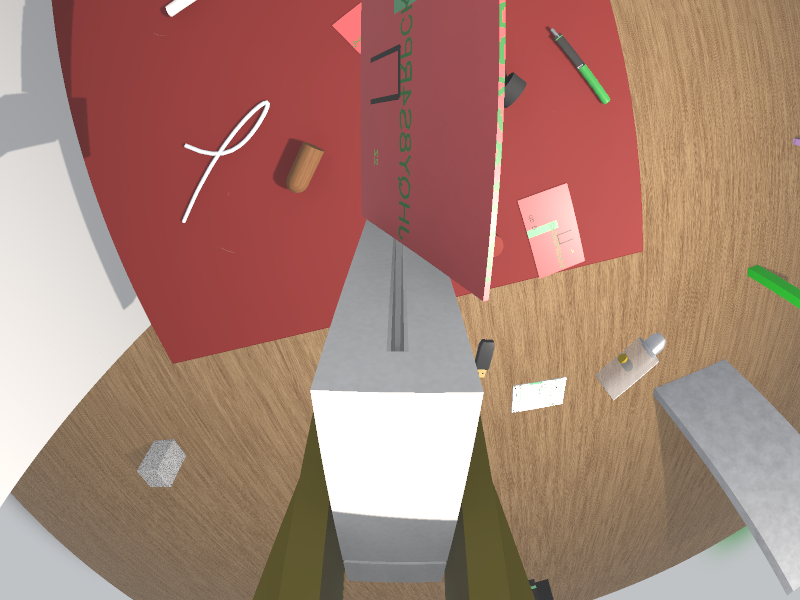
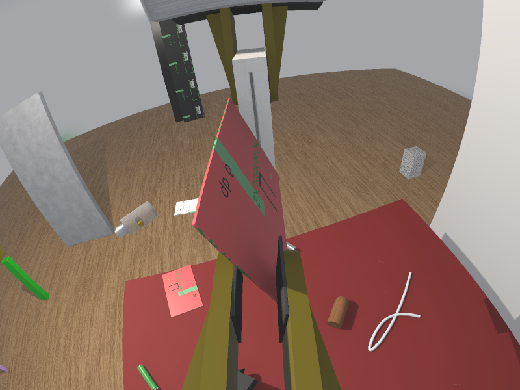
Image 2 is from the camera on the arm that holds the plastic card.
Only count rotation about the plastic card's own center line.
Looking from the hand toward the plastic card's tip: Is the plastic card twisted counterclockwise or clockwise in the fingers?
counterclockwise
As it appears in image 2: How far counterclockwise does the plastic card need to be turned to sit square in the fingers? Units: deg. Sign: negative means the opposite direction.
-28
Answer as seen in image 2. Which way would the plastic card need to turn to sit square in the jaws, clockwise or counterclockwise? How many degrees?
clockwise, 28°
